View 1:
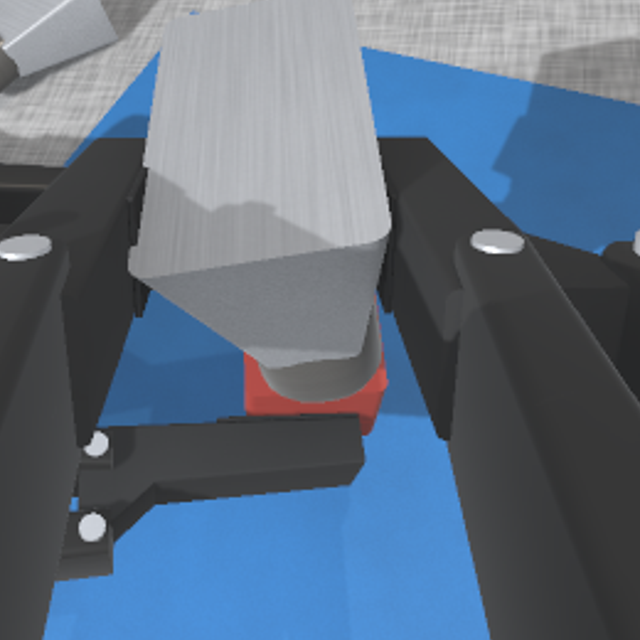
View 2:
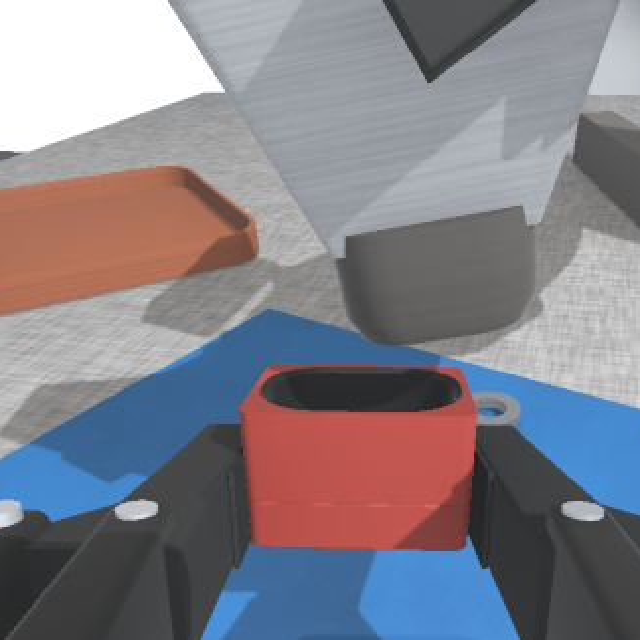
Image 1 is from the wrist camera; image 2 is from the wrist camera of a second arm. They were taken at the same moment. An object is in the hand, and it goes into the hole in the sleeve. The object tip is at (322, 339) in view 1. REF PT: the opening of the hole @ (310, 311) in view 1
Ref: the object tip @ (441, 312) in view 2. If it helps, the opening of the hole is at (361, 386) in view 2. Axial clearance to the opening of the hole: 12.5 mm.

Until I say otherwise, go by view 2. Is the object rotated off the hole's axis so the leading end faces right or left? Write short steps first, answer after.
Leading end at (441, 312)
30 mm back along its center line: (417, 103)
If it were straight, that would be at (452, 98)
The difference has a component of 36.3 px left
At about 7.24 px/mm, that's 36.3 / 7.24 = 5.0 mm
Its back end leans asin(5.0 / 30) = 10° that way, so its leading end points right
Answer: Right
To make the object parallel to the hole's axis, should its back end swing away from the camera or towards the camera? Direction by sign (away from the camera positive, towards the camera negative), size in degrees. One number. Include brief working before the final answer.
If it were straight, the object would be seen about 79° from end-on
It's seen about 66° from end-on
Its back end leans 79 - 66 = 13° towards the camera, so its leading end points away from the camera
Answer: +13
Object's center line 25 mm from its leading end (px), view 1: (296, 249)
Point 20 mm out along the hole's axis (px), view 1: (316, 259)
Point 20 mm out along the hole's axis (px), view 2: (361, 263)
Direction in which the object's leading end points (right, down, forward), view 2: [0.17, 0.78, 0.61]
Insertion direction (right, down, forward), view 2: [-0.01, 0.90, 0.43]
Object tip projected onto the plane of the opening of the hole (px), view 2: (437, 386)
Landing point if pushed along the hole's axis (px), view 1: (317, 368)
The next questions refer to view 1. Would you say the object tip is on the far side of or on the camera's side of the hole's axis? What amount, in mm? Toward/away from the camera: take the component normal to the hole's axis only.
12.7 mm to the camera's side
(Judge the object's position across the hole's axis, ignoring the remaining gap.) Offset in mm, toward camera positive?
12.7 mm
